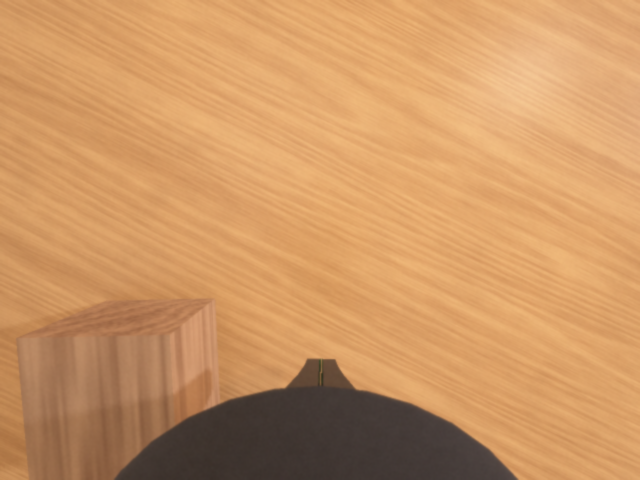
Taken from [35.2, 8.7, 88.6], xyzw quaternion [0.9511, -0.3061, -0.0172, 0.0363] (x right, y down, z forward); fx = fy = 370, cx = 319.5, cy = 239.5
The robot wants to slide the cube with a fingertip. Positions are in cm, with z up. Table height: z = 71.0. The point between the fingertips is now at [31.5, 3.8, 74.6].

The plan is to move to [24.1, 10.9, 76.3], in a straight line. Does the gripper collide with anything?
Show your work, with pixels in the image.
Path of the gripper's tip: [321, 368] to [24, 346]
Height above the table: 3.6 cm to 5.3 cm
After 4.6 cm, a finger hits the cube at [172, 386].
Answer: Yes.

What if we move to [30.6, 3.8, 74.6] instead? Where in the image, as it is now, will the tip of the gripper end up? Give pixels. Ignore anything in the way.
[301, 381]
